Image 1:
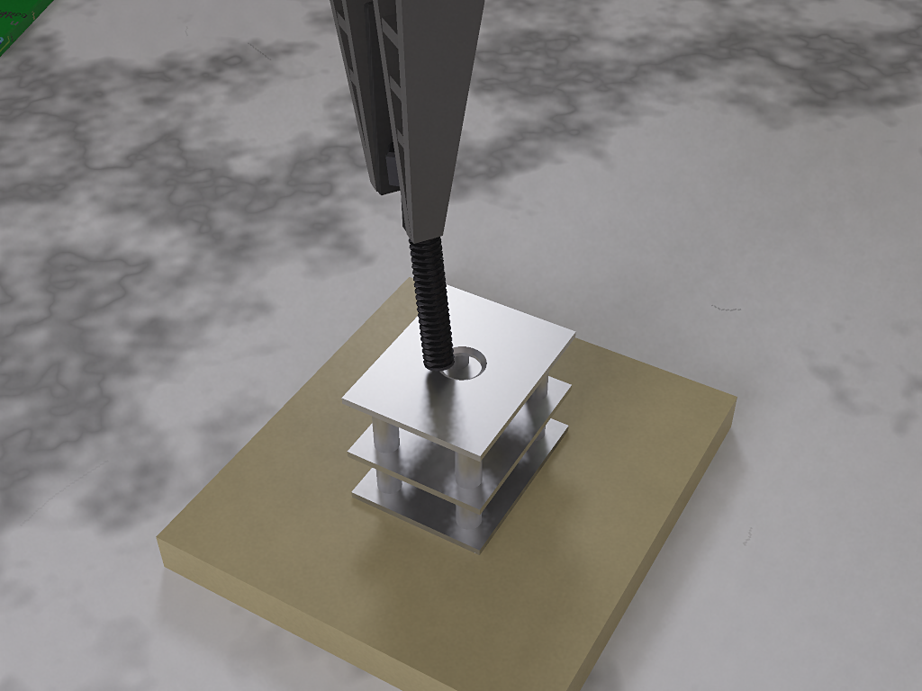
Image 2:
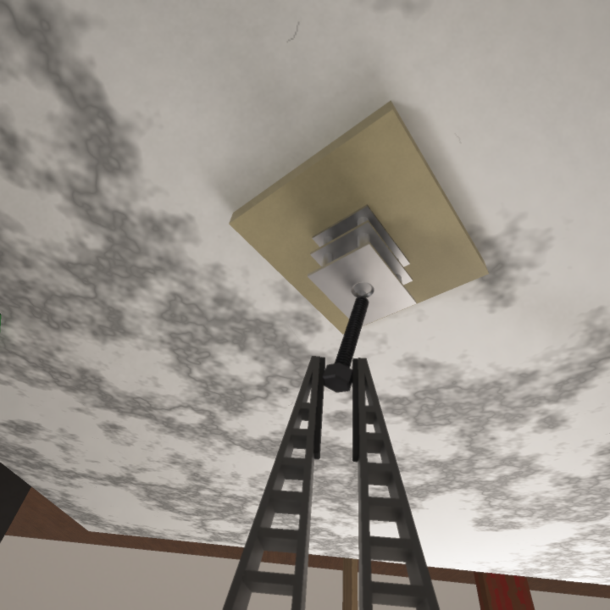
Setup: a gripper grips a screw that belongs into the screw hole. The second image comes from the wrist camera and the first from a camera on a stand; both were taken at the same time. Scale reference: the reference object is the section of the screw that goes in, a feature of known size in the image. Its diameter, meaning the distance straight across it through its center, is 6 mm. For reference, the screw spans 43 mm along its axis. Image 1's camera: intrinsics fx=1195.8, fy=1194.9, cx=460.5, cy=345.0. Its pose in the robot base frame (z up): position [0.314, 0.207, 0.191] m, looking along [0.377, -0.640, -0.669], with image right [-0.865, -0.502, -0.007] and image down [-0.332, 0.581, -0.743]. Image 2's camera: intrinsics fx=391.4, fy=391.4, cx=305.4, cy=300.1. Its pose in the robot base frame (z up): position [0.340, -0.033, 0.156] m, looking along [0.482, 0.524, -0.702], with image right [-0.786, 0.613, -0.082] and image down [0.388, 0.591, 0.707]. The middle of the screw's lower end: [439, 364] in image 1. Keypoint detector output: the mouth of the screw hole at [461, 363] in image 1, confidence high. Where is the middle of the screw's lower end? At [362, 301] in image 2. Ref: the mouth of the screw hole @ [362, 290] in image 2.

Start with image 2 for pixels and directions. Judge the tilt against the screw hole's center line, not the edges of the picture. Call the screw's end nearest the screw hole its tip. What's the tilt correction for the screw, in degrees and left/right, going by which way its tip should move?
13.2° left

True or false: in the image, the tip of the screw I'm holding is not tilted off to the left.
True

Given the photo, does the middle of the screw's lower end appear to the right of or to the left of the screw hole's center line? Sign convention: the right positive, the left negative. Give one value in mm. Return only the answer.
-0.2

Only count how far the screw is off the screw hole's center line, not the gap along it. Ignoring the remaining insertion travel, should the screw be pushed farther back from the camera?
No.

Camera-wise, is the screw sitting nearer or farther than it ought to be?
farther

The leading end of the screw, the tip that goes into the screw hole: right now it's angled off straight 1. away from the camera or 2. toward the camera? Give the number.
1

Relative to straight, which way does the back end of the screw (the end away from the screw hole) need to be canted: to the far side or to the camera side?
Far side
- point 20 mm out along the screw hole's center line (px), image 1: [461, 280]
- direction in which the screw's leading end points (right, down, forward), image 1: [0.09, 0.87, 0.49]
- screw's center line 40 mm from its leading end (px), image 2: [338, 377]
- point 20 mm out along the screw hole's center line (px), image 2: [363, 326]
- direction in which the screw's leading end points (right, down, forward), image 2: [0.31, -0.67, 0.67]
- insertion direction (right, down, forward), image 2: [0.08, -0.71, 0.70]
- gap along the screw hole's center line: 1.7 mm
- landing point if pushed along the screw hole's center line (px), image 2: [362, 298]
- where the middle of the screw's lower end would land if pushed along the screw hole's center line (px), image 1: [439, 370]

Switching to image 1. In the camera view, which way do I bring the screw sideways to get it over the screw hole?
To the right

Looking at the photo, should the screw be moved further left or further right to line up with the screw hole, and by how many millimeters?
Further right, 4.2 mm
